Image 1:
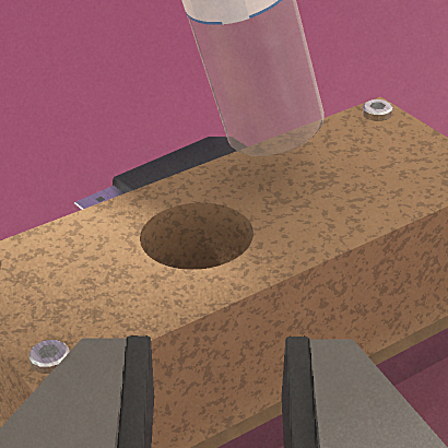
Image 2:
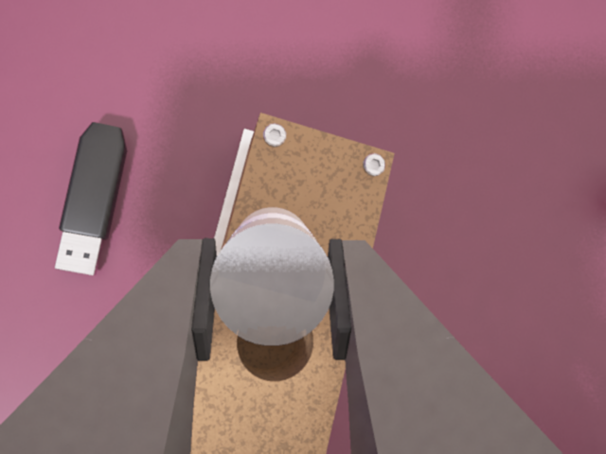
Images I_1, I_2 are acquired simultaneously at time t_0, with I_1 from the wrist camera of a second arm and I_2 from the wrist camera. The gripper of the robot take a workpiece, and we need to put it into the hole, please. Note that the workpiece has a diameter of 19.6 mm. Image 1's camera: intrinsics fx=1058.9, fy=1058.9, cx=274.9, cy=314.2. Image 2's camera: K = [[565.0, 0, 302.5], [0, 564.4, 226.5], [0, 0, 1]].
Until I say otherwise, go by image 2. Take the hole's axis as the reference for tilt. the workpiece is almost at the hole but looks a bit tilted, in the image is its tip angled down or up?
its tip is angled up.
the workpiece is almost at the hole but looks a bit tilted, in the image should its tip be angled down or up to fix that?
its tip should be angled down.
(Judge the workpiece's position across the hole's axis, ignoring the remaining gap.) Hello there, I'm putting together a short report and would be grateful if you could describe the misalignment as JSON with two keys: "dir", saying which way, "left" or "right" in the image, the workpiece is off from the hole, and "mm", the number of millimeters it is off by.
{"dir": "left", "mm": 2}
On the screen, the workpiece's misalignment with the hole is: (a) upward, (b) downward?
(a) upward
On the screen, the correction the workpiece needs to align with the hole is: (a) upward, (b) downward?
(b) downward
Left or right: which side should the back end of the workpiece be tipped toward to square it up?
Right
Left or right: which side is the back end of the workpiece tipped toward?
Left
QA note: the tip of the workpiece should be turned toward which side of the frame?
Left
